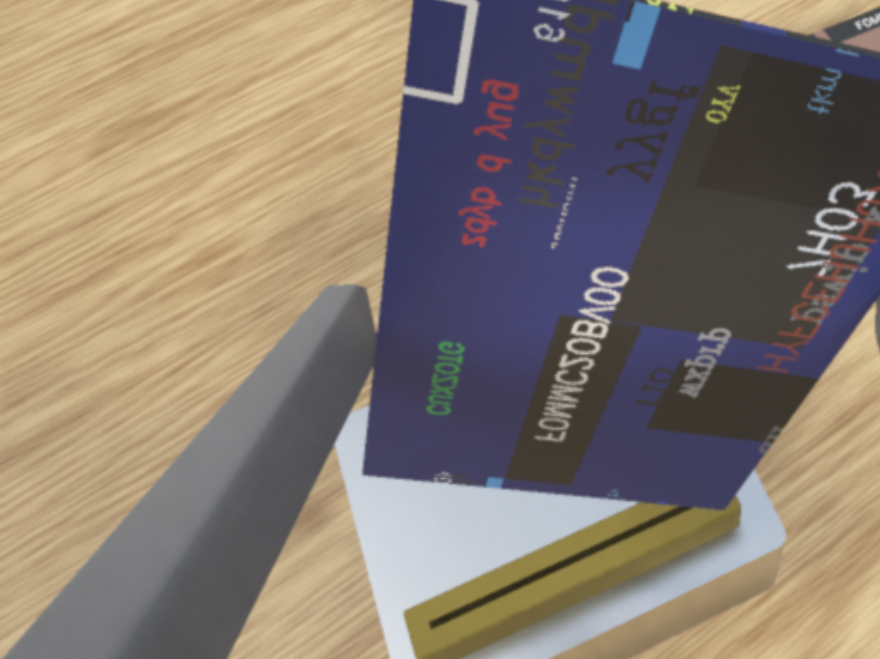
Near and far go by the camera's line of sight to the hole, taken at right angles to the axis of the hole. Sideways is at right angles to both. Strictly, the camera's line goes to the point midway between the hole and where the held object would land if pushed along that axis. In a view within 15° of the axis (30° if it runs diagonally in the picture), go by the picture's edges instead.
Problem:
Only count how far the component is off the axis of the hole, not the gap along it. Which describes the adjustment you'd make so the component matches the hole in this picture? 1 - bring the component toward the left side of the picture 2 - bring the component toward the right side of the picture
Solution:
1
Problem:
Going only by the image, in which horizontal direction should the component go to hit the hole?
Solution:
Leftward
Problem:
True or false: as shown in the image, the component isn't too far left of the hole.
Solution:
True
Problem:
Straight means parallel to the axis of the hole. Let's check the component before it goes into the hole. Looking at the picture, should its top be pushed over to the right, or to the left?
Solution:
Left
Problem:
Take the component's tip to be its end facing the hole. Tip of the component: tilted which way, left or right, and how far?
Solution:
21.3° to the left
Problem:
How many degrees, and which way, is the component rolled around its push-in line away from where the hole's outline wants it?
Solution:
23.1° clockwise.
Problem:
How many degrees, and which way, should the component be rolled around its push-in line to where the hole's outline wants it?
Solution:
23.1° counterclockwise.
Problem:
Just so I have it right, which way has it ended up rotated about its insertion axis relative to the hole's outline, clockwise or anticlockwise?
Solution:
Clockwise
